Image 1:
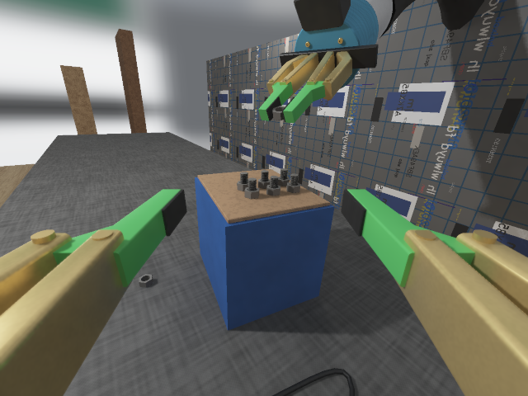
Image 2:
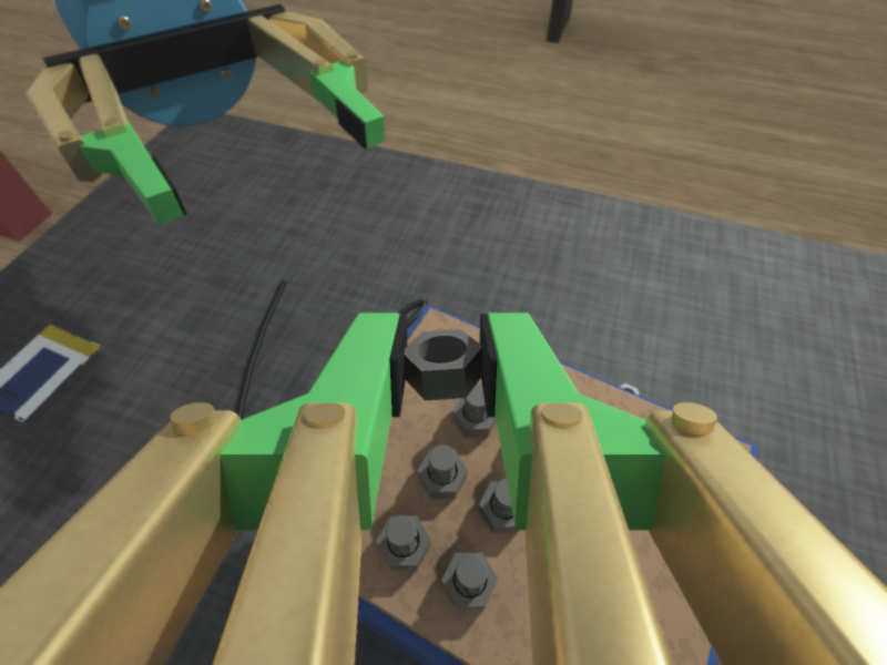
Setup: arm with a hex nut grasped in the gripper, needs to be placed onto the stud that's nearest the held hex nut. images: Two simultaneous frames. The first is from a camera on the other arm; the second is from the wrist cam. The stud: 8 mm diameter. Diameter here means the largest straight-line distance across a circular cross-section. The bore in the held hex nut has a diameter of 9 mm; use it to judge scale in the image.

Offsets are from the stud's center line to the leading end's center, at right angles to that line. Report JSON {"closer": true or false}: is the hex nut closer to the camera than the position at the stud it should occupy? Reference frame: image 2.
{"closer": true}
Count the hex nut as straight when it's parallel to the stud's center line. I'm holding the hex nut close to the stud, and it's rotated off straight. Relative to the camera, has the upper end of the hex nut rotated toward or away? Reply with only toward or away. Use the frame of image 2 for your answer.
away
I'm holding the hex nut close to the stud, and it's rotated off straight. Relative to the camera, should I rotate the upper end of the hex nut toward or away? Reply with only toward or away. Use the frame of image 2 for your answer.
toward
